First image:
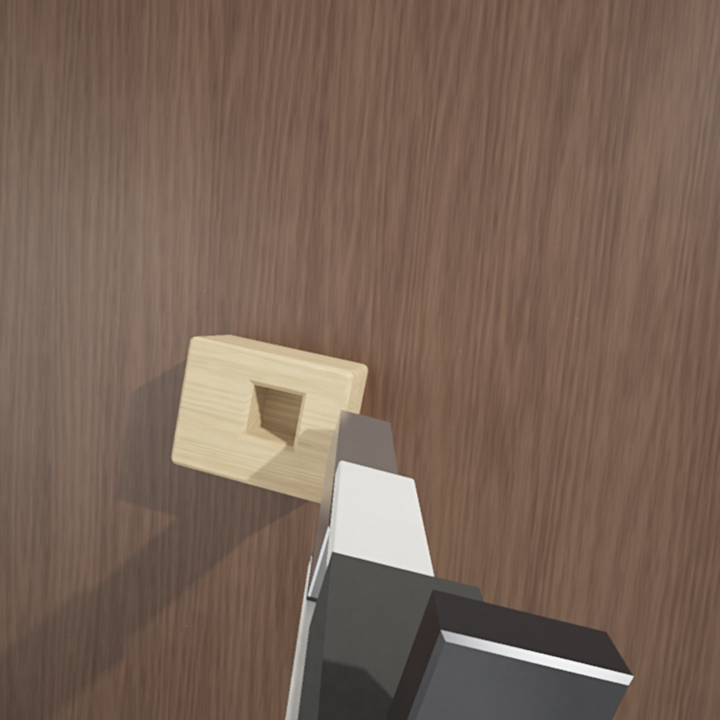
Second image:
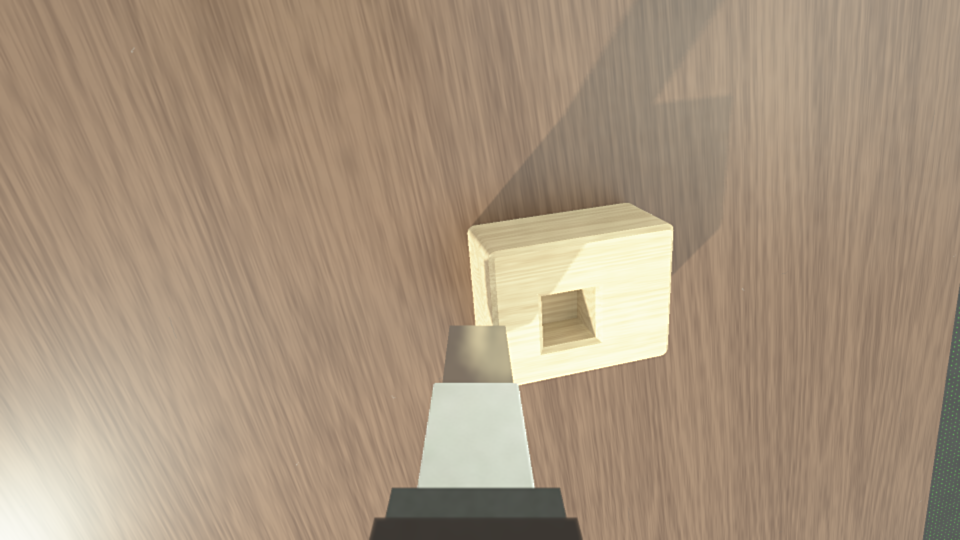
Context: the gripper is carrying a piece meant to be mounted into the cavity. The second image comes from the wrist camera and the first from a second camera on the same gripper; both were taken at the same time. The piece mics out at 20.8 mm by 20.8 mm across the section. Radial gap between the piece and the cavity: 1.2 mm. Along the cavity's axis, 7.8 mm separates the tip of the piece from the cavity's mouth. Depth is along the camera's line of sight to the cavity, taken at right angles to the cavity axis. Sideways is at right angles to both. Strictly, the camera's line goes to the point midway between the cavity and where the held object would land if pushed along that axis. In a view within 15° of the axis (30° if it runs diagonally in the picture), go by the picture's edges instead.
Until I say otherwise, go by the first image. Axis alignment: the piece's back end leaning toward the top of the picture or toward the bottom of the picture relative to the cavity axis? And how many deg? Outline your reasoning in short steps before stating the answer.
Tip at [358, 438]
20 mm back along its center line: [358, 459]
If it were straight, that would be at [347, 449]
The difference has a component of 9.2 px toward the bottom of the picture
At about 2.63 px/mm, that's 9.2 / 2.63 = 3.5 mm
Its back end leans asin(3.5 / 20) = 10° that way, so its tip points toward the top of the picture
=> Down, 10°
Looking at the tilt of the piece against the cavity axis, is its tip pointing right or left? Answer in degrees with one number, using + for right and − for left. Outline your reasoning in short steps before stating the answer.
Tip at [358, 438]
20 mm back along its center line: [358, 459]
If it were straight, that would be at [347, 449]
The difference has a component of 10.3 px right
At about 2.61 px/mm, that's 10.3 / 2.61 = 3.9 mm
Its back end leans asin(3.9 / 20) = 11° that way, so its tip points left
=> -11
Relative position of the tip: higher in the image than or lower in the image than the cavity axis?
Lower
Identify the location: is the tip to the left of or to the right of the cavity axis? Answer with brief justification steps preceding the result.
Tip at [358, 438], cavity at [272, 416]
Gap along the axis ≈ 7.8 mm
Pushed straight in, it lands at [362, 434]
Its miss has a component of 90.3 px right
Scale that way ≈ 2.23 px/mm
Offset = 90.3 / 2.23 = 40.5 mm
=> Right
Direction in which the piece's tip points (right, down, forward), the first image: [0.00, -0.24, 0.97]
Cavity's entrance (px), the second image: [571, 319]
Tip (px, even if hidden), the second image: [477, 351]
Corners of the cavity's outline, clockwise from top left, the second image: [542, 298], [597, 288], [597, 339], [544, 349]
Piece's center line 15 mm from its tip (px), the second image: [477, 367]
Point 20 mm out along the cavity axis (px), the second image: [591, 342]
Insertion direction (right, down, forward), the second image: [-0.24, -0.34, 0.91]
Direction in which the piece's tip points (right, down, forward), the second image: [0.00, -0.24, 0.97]
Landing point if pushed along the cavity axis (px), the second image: [472, 341]
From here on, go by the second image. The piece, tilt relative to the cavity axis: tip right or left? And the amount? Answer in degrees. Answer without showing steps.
Right, 8°
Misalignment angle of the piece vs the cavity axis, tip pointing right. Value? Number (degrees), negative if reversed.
8
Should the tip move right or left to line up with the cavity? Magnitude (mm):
Right, 36.8 mm
